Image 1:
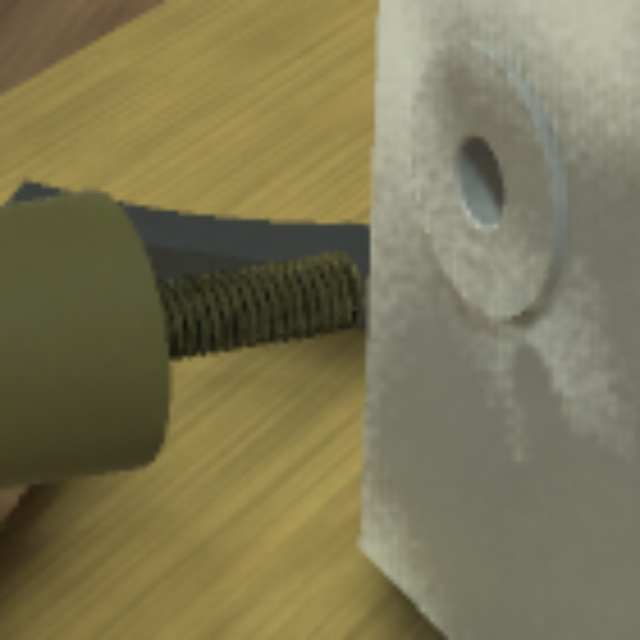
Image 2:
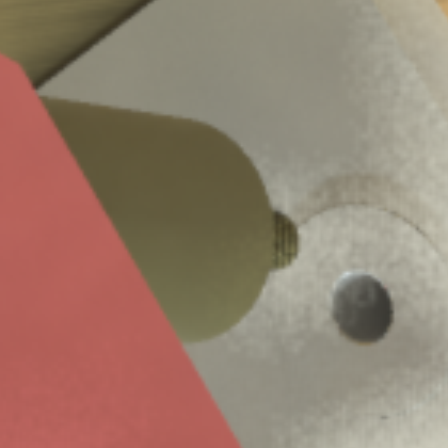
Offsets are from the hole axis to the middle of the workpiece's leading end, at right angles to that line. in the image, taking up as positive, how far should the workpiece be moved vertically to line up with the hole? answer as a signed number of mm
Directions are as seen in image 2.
-5 mm

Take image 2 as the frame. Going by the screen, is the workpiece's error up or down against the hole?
The error is up on the screen.

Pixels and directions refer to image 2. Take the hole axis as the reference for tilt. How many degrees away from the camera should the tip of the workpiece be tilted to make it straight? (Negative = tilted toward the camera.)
-3°

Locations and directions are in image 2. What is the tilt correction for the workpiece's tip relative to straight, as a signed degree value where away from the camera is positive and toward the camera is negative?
-3°

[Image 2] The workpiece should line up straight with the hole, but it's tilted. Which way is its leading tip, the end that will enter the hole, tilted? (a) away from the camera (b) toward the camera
a

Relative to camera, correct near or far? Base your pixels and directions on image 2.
Near

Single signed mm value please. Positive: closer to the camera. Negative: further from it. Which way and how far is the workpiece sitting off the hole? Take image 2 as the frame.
-4
